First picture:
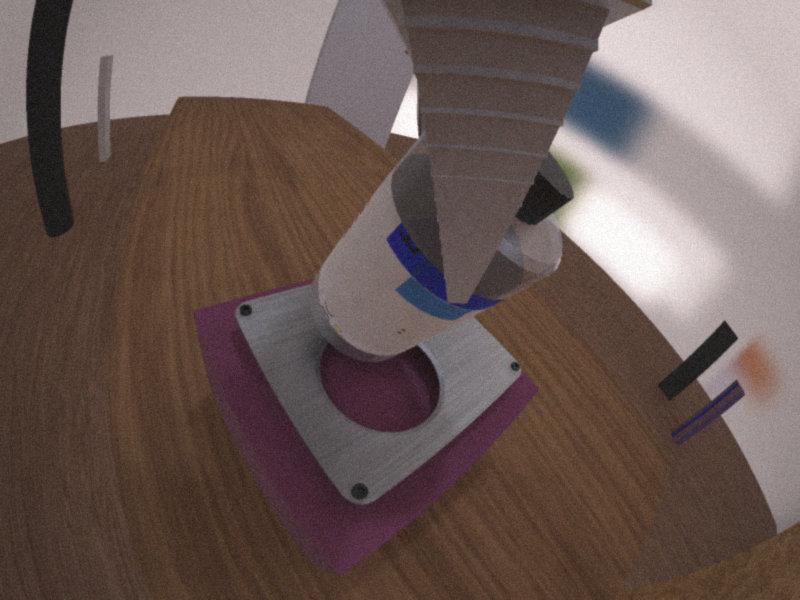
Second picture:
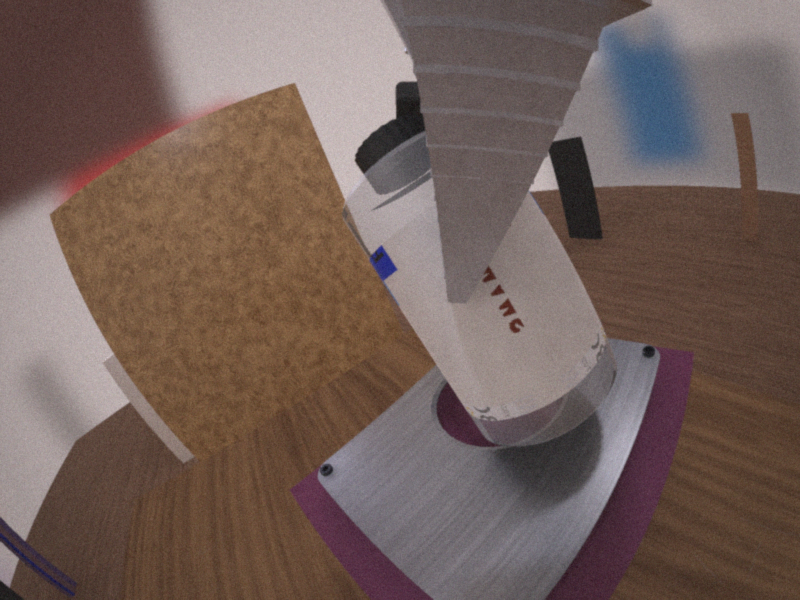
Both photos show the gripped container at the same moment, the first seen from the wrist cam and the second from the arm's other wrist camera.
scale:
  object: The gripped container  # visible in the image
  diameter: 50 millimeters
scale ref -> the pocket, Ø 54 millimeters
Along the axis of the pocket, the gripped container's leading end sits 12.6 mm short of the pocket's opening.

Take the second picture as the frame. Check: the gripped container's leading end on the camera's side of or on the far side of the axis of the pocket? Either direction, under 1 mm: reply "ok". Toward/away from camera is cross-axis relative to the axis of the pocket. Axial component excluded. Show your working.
The second picture: bottom at (547, 394), pocket at (498, 391)
The first picture: bottom at (363, 306), pocket at (383, 372)
Let g be the gap along the axis, d the offset away from the second picture's camera, and s the offset to the right in the second picture
s ≈ 17.7 mm
In the second picture it looks -5.9 mm out along the axis: 0.72 g + 0.69 d - 0.06 s = -5.9
In the first picture it looks 20.3 mm out along the axis: 0.62 g - 0.77 d - 0.17 s = 20.3
Solving: g = 12.6 mm, d = -20.1 mm
Answer: Camera's side
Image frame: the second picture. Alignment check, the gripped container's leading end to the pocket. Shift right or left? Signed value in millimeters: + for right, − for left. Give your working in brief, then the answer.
Bottom at (547, 394), pocket at (498, 391)
Gap along the axis ≈ 12.6 mm
Pushed straight in, it lands at (550, 418)
Its miss has a component of 46.1 px right
Scale that way ≈ 2.61 px/mm
Offset = 46.1 / 2.61 = 17.7 mm
Answer: -17.7
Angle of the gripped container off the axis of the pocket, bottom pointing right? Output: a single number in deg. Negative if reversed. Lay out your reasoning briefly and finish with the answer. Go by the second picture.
Bottom at (547, 394)
50 mm back along its center line: (472, 261)
If it were straight, that would be at (521, 251)
The difference has a component of 48.9 px left
At about 3.66 px/mm, that's 48.9 / 3.66 = 13.4 mm
Its upper end leans asin(13.4 / 50) = 16° that way, so its bottom points right
Answer: 16
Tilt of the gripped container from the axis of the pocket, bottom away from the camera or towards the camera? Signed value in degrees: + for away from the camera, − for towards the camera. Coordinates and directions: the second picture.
-15
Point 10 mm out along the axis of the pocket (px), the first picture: (391, 359)
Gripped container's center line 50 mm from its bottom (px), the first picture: (433, 247)
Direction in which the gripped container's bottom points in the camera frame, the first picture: [-0.53, 0.39, 0.75]
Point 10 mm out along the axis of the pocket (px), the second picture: (493, 373)
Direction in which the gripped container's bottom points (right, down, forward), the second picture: [0.54, 0.84, 0.04]
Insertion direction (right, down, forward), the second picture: [0.36, 0.85, 0.37]
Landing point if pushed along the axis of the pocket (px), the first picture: (356, 325)
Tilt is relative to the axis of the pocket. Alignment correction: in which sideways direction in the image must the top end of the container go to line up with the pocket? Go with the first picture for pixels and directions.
Left
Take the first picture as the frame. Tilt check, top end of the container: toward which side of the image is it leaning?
Right
